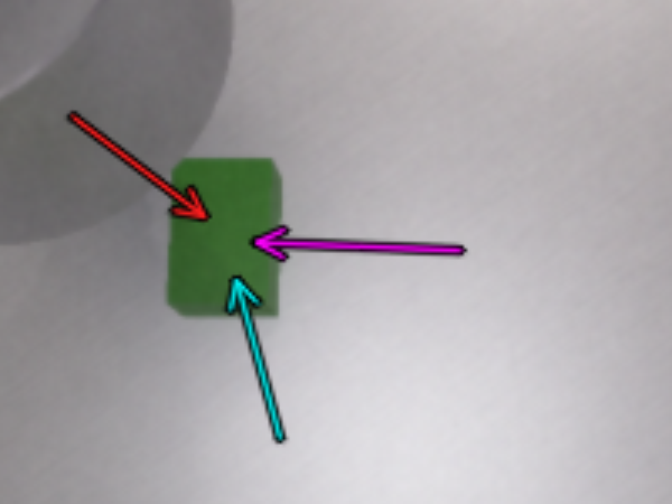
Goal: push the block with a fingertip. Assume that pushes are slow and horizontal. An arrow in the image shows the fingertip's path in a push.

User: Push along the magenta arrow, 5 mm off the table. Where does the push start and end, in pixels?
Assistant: From (460, 250) to (257, 242)

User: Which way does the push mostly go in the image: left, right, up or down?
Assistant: left

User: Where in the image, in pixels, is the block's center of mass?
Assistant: (226, 238)

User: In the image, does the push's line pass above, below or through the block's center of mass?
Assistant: Through it

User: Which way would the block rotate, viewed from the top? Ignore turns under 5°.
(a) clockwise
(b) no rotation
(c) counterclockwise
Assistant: b
